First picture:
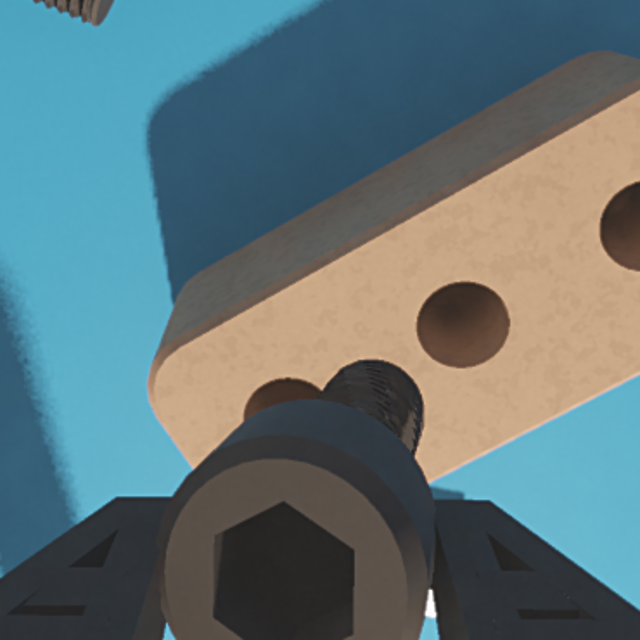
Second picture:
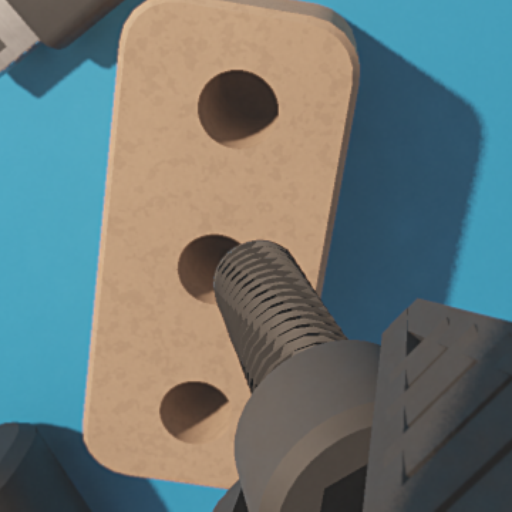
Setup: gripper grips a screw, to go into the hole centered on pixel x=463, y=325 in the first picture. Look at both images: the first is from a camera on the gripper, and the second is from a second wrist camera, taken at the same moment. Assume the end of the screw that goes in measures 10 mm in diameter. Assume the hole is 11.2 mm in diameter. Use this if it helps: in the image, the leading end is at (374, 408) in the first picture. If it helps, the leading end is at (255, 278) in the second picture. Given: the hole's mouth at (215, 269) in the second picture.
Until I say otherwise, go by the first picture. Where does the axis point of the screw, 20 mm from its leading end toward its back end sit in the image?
(337, 479)
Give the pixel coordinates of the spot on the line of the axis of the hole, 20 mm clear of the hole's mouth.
(498, 411)
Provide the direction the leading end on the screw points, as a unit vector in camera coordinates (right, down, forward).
[0.21, 0.01, 0.98]
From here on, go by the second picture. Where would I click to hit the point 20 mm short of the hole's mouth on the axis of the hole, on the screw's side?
(187, 343)
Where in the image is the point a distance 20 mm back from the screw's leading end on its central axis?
(303, 374)
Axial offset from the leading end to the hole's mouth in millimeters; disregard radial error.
20.6 mm
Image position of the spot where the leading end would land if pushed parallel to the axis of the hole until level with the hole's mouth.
(271, 213)
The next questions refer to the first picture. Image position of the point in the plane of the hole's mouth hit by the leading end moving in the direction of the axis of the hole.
(361, 320)
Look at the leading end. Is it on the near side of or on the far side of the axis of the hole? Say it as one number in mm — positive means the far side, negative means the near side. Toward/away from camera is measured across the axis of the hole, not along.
-4.0
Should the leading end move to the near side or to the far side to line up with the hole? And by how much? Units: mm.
far side, 4.0 mm
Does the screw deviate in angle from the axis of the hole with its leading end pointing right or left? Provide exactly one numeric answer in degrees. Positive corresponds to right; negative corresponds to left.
7.5
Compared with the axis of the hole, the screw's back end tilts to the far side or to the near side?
near side
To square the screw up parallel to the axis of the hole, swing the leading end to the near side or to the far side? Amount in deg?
near side, 17.3°
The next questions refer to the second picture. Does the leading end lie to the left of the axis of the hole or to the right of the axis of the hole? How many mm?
right, 5.1 mm
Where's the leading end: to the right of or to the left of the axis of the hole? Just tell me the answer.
right
